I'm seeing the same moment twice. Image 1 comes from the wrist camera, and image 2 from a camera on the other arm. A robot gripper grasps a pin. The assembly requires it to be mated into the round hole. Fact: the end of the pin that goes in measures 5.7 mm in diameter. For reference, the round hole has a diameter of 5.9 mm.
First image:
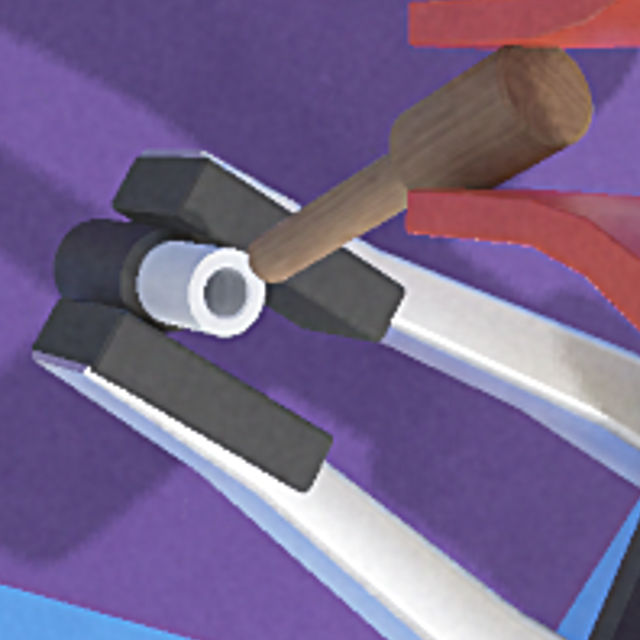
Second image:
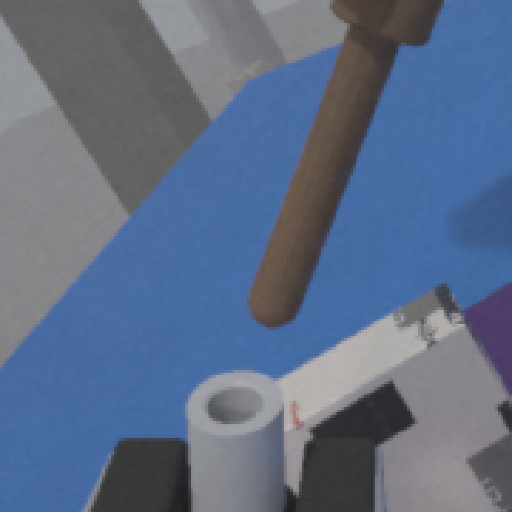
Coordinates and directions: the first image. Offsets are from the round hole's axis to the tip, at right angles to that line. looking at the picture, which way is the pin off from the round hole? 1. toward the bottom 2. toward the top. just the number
2
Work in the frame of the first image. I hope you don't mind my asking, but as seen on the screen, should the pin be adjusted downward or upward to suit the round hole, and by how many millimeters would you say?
Downward, 4 mm
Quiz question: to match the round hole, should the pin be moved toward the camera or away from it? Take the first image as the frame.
Away from it
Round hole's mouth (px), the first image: [227, 292]
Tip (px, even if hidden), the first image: [259, 264]
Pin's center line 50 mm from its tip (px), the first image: [534, 96]
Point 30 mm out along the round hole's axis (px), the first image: [370, 320]
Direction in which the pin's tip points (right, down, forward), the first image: [-0.49, 0.40, 0.78]
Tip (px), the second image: [266, 323]
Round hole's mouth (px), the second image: [235, 402]
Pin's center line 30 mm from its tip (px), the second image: [364, 63]
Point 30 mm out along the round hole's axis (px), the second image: [224, 145]
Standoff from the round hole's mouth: 8 mm
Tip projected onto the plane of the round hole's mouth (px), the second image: [268, 387]
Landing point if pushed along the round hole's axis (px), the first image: [224, 259]
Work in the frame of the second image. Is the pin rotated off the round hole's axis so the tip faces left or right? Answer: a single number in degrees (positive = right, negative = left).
-21
